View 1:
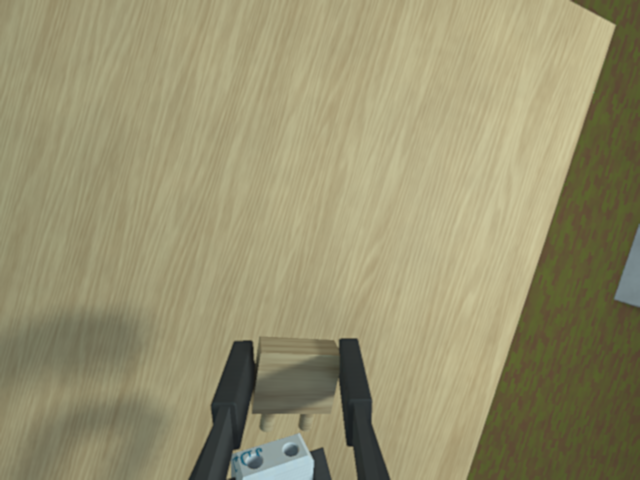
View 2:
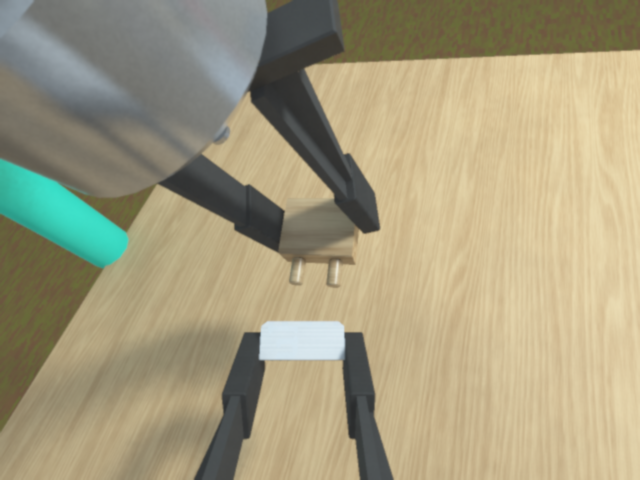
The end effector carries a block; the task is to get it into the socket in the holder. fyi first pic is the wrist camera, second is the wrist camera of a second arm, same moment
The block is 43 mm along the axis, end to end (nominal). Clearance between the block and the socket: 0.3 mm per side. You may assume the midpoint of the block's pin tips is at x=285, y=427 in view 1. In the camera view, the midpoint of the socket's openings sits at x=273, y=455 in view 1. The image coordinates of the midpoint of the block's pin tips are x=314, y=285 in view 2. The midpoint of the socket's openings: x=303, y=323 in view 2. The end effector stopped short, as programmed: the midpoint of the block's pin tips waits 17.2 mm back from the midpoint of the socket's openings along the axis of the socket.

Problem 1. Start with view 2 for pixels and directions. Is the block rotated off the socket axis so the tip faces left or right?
Left
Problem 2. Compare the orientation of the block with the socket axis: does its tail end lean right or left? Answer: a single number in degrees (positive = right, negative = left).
6.5
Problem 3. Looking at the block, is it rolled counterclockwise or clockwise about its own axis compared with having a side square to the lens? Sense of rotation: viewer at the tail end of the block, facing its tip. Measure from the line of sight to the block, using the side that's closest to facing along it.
Clockwise
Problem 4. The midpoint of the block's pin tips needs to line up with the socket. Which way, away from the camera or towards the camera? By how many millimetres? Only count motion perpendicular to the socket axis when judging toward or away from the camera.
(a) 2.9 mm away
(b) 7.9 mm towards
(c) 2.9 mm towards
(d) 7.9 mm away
a
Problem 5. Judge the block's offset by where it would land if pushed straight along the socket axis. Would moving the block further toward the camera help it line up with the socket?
No
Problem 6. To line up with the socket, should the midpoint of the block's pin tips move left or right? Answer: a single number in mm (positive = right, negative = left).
-4.7
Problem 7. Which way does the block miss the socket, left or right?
right
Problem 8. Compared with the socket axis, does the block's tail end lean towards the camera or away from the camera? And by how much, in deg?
Towards, 0.4°
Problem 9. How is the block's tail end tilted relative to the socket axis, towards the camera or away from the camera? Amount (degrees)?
Towards, 0.4°
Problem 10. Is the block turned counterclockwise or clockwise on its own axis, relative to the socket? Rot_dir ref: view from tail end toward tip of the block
Clockwise
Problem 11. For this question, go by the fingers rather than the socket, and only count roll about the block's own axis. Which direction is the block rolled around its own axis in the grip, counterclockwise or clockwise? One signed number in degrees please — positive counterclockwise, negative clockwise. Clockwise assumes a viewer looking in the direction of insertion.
10.8
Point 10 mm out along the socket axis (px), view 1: x=273, y=438
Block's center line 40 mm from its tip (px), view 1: x=299, y=351
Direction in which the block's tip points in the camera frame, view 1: [-0.17, 0.96, 0.22]
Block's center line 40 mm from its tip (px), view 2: x=323, y=208
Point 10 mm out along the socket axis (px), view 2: x=304, y=301
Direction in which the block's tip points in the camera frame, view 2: [-0.11, 0.93, -0.34]
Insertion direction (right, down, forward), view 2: [0.00, 0.94, -0.35]
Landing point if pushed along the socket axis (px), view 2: x=314, y=322
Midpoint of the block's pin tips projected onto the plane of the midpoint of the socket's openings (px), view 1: x=284, y=456
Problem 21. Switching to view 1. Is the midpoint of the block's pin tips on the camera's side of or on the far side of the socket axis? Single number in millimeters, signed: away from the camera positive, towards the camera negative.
-0.8
